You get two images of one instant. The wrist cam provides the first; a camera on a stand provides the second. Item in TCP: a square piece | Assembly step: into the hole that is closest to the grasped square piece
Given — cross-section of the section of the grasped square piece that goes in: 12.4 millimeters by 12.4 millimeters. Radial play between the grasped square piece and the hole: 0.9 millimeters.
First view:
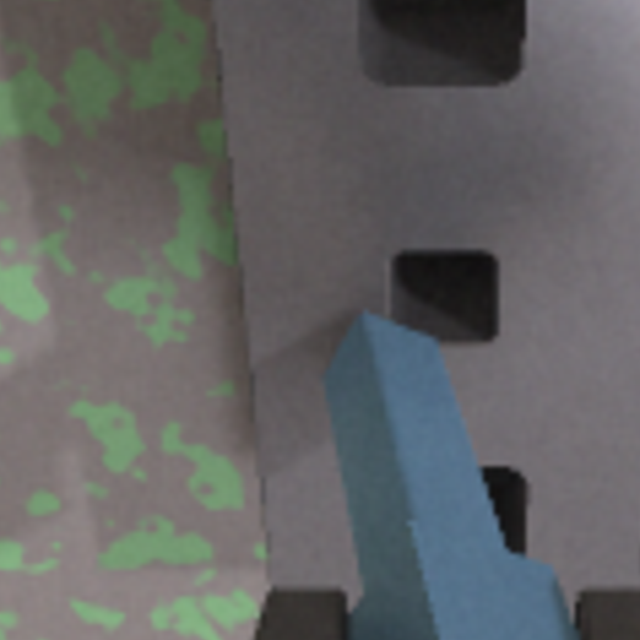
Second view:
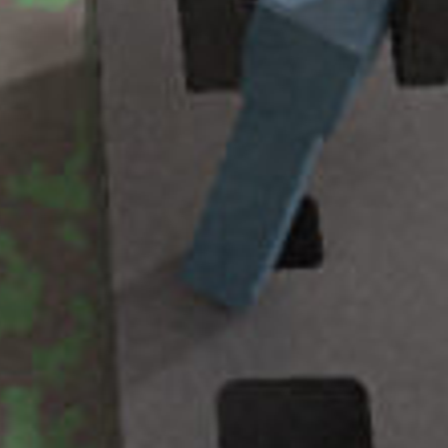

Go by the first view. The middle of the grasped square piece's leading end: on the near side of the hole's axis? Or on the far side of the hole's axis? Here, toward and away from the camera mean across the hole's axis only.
Far side

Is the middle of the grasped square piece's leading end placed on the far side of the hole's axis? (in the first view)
Yes
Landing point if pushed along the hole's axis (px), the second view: (225, 277)
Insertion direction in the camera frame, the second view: [-0.03, 0.70, 0.72]
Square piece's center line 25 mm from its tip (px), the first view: (407, 465)
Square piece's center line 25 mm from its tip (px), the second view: (261, 177)
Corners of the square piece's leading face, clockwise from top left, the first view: (362, 313), (433, 341), (396, 403), (326, 378)
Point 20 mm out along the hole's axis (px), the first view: (442, 380)

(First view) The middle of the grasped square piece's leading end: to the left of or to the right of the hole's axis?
Left

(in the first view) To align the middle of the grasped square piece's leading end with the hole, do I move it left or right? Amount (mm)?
8.2 mm right
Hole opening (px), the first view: (444, 299)
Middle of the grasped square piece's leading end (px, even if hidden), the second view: (225, 272)
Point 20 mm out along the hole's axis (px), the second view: (282, 156)
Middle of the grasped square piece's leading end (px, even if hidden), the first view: (379, 359)

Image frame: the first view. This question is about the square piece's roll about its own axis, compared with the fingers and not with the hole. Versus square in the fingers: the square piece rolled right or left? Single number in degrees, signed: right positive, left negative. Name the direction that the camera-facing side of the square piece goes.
+29
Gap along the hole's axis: 1.5 mm
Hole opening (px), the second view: (276, 232)
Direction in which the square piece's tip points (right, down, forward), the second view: [-0.21, 0.69, 0.69]

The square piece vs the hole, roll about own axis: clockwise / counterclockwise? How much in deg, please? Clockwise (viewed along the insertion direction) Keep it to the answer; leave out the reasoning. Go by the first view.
29° clockwise

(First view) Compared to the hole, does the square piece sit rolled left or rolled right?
Right
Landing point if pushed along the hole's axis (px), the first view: (380, 354)

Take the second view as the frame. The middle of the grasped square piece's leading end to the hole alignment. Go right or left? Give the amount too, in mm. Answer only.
7.5 mm right

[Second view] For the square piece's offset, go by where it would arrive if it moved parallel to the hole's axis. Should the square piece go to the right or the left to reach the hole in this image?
The right
